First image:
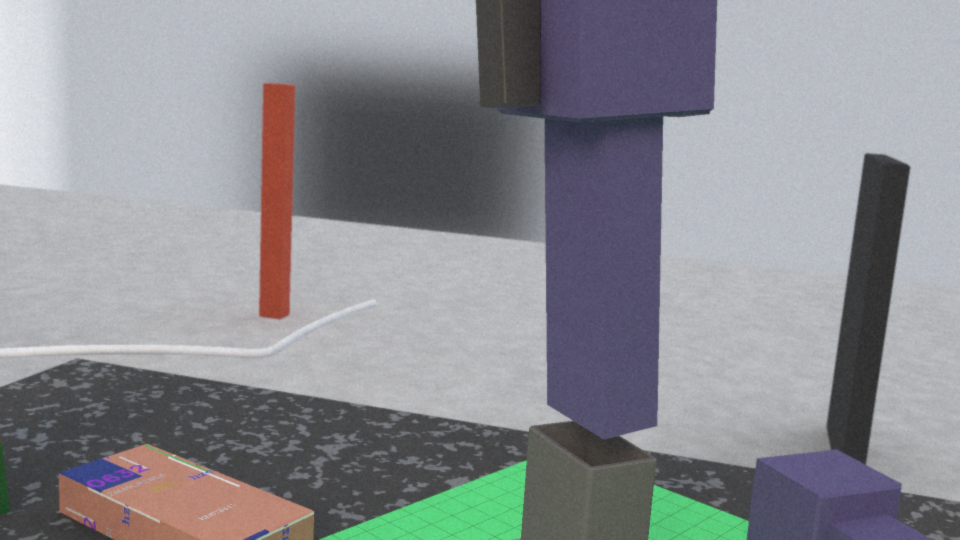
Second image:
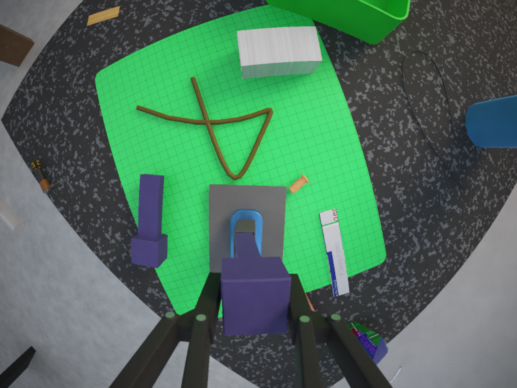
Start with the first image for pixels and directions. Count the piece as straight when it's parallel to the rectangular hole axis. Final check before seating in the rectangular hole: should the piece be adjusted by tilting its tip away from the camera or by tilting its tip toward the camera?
It should be adjusted by tilting its tip 3° toward the camera.

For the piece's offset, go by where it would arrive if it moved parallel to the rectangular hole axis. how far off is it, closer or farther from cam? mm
closer, 2.3 mm

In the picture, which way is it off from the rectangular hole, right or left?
right

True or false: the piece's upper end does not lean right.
true
